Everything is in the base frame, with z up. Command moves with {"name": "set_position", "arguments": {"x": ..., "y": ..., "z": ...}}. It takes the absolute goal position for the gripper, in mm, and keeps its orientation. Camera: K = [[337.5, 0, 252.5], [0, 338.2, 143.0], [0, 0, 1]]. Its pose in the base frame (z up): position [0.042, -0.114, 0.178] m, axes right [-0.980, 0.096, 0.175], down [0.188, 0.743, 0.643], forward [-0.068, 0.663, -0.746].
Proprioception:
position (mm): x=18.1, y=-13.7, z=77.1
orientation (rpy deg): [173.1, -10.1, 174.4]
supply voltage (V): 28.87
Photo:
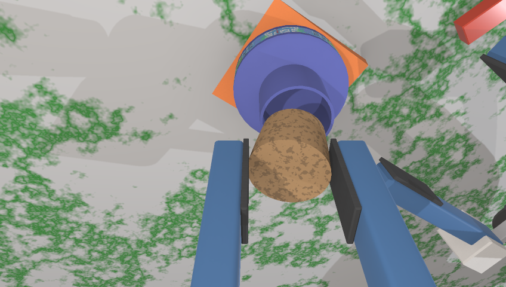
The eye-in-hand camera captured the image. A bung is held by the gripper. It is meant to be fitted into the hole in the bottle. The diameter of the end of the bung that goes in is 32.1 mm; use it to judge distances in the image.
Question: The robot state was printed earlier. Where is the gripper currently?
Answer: x=18.1, y=-13.7, z=77.1
